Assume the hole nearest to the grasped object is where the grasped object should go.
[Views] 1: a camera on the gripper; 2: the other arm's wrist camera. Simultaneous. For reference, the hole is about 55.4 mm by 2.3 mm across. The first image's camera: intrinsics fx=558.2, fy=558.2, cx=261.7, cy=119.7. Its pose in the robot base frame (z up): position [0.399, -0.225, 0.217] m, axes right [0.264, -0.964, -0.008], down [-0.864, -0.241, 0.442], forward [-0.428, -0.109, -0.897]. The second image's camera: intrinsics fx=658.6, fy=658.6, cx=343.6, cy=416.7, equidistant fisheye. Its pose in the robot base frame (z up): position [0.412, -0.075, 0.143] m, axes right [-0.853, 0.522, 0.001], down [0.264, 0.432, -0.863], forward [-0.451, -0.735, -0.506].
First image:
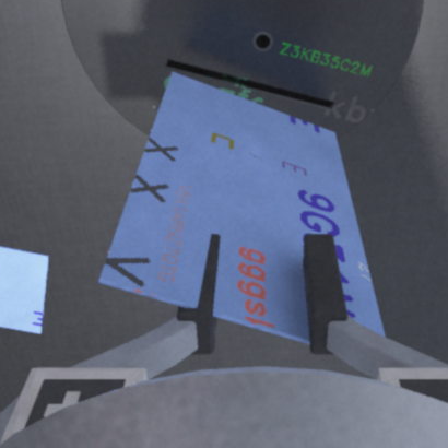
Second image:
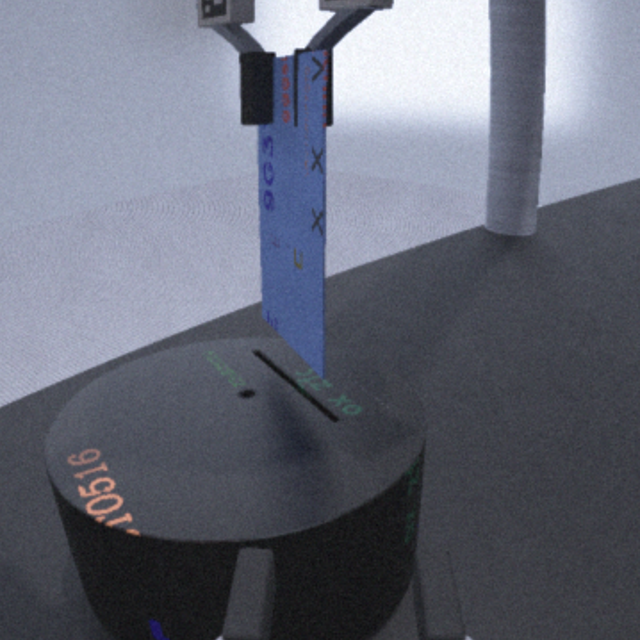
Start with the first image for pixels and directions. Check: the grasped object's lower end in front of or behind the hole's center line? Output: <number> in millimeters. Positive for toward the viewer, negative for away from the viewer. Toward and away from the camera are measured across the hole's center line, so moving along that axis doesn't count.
-1.3
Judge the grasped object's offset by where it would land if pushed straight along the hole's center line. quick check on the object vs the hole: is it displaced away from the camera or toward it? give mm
away from the camera, 1.3 mm
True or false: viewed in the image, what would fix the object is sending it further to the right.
False
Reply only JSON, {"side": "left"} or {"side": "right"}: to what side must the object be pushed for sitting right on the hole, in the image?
{"side": "left"}
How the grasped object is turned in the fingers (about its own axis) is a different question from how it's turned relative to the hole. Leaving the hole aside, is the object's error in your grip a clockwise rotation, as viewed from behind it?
Yes
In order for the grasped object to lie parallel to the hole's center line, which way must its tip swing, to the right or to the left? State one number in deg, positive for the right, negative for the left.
0.9
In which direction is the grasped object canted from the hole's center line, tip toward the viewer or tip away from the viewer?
Toward
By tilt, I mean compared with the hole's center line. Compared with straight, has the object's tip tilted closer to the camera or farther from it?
Closer to the camera.
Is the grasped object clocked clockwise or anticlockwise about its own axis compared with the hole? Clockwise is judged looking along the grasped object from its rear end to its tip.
Clockwise
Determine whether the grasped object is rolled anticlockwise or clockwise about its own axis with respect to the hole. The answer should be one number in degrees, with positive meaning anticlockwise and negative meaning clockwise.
-7.5
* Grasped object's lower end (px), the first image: (255, 103)
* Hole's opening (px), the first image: (250, 85)
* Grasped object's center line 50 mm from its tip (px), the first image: (254, 201)
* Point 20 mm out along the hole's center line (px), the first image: (248, 111)
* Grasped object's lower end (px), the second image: (290, 344)
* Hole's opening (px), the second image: (292, 381)
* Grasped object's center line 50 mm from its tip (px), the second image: (287, 181)
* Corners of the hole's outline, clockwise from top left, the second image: (252, 351), (258, 349), (341, 419), (334, 421)
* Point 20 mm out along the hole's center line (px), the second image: (290, 322)
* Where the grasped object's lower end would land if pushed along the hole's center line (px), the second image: (291, 378)
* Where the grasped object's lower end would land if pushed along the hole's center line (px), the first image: (256, 89)
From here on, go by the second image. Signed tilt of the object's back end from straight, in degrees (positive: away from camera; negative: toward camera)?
+1.7°
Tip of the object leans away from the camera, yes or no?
No
